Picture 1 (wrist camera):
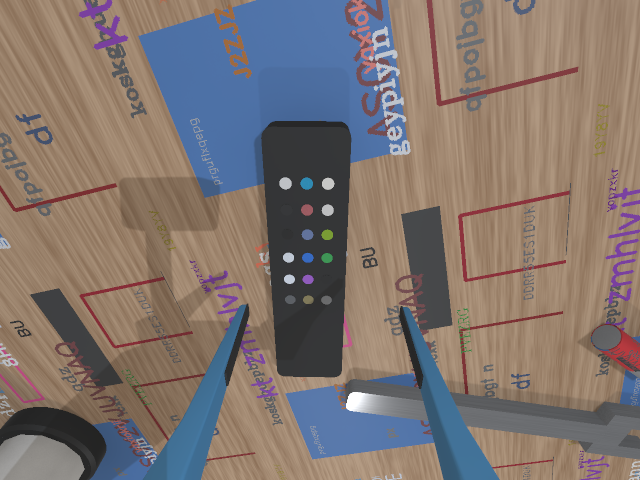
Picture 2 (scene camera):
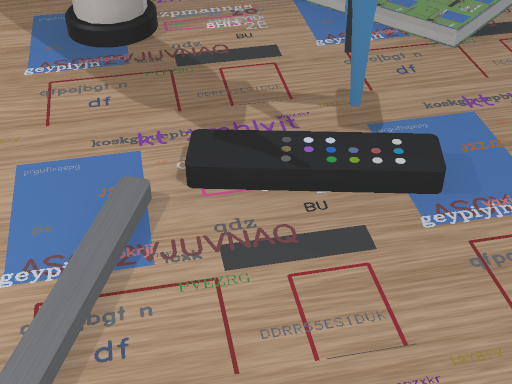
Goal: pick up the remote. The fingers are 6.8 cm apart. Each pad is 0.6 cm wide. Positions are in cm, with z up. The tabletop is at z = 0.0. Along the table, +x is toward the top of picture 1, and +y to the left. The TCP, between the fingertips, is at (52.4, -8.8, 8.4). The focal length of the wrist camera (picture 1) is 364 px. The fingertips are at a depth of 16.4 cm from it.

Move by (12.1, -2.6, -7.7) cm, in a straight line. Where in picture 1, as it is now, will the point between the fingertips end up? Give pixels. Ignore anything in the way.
(379, 12)

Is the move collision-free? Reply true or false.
true

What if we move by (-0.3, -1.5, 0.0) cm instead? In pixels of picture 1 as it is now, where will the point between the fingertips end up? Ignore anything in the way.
(356, 316)

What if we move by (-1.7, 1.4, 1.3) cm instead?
(292, 359)
